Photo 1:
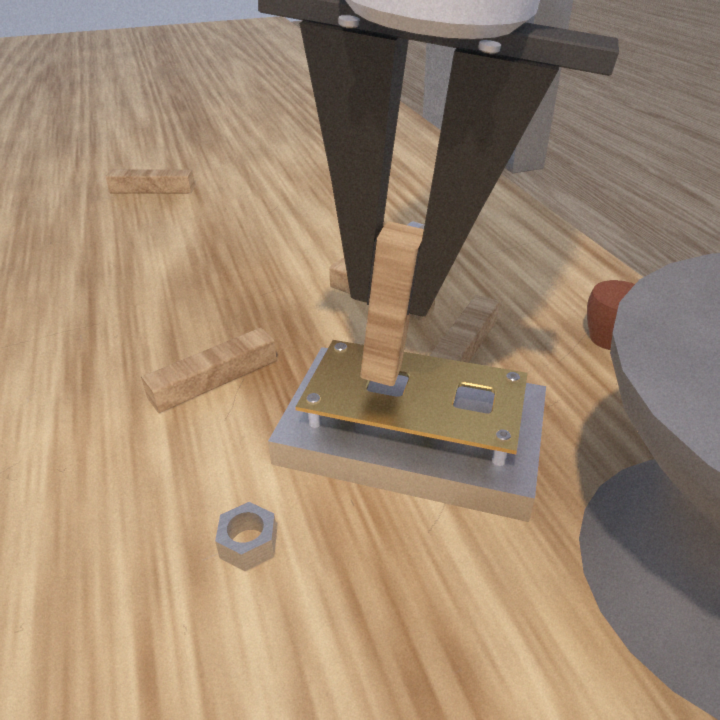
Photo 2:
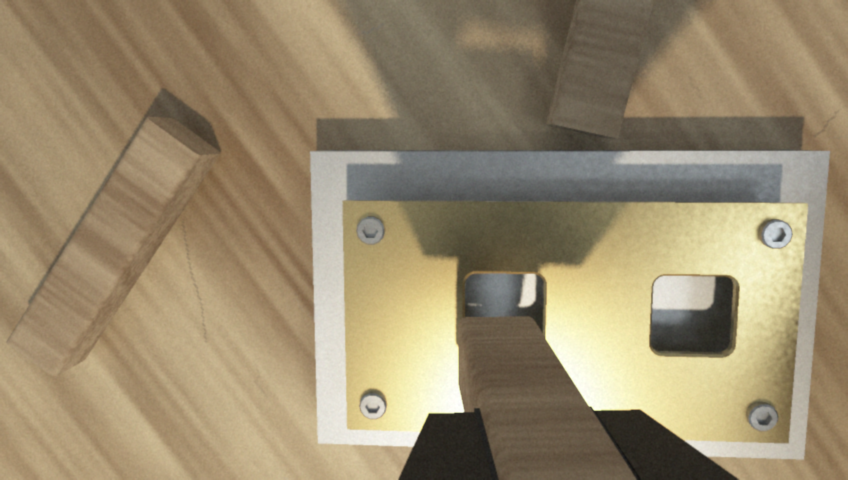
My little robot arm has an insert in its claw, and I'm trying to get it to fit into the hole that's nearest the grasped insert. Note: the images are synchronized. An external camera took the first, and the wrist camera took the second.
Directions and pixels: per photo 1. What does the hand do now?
Swing the insert's back end 5.8° left and 3.4° away from the camera, pivoting on its tip. Move the insert 2.8 mm right and 4.6 mm away from the camera. Then push it straight in.

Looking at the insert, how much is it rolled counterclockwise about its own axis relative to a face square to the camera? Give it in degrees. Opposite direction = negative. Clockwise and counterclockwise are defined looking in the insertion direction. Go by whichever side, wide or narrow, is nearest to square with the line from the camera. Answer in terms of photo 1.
-9.4
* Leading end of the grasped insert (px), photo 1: (381, 370)
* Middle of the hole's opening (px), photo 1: (388, 381)
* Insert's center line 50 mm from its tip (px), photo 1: (397, 262)
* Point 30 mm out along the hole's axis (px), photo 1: (389, 320)
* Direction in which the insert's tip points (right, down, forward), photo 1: [-0.09, 0.74, 0.67]
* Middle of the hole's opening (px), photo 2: (504, 312)
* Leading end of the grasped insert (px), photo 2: (496, 353)
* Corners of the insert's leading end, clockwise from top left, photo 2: (458, 317), (535, 316), (533, 389), (457, 390)
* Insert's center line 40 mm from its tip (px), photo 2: (540, 466)
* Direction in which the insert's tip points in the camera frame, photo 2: [-0.03, -0.18, 0.98]
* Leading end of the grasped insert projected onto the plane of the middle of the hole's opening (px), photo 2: (495, 338)
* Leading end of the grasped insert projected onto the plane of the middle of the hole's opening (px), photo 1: (380, 388)

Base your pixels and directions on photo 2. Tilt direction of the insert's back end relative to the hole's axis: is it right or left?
Right

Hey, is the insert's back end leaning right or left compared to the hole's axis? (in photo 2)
Right

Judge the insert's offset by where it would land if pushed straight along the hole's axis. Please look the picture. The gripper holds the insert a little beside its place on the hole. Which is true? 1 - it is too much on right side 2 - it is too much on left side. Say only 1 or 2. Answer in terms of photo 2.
2

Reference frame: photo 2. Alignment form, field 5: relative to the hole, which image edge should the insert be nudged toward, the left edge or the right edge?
Right edge

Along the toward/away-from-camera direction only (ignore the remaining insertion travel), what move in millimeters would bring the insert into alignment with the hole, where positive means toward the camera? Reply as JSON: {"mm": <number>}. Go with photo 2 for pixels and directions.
{"mm": 4.9}

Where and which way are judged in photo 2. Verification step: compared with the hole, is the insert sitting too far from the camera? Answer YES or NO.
YES
